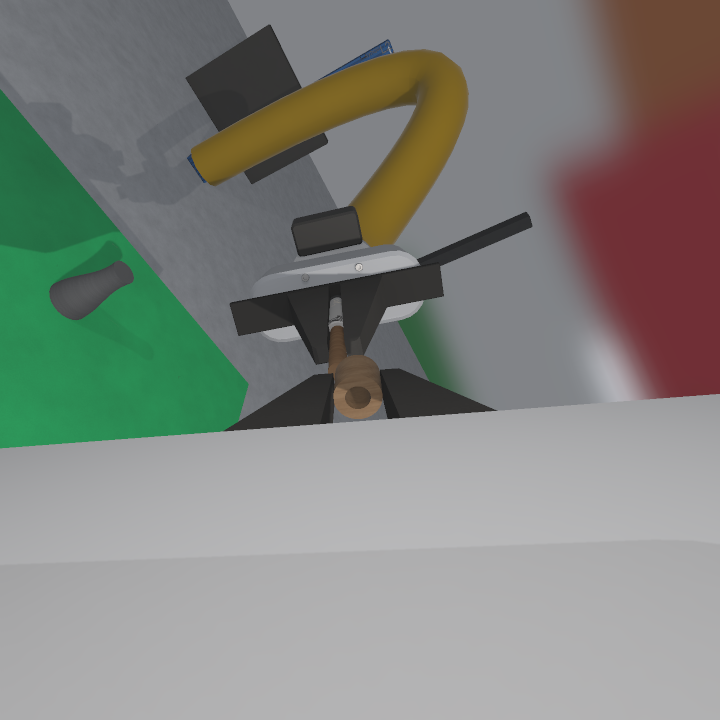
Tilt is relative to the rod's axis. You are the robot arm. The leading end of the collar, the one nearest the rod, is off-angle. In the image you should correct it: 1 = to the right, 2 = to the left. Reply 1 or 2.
2
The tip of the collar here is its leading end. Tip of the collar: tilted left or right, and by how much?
Right by 2°
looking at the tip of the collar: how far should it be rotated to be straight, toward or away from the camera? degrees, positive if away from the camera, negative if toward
+6°
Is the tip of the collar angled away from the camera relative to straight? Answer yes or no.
no
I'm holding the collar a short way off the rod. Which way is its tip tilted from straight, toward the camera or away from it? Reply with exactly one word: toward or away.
toward
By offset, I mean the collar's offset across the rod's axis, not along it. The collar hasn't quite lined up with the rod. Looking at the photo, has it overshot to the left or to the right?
It has overshot to the right.
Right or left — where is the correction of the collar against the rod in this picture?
Left
